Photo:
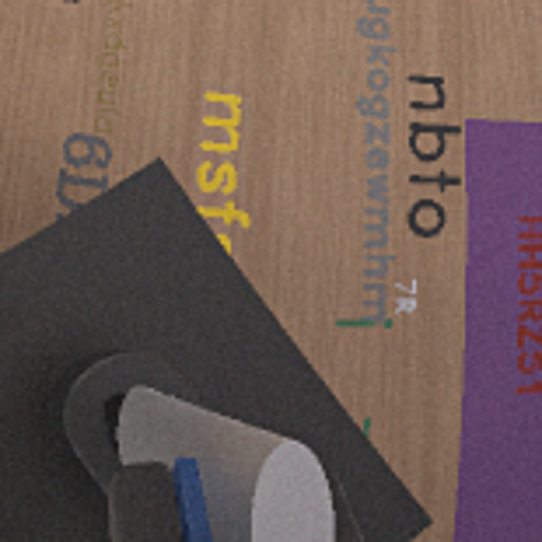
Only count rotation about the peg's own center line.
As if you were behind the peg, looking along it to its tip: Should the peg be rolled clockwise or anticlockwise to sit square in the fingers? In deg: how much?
8.7° clockwise
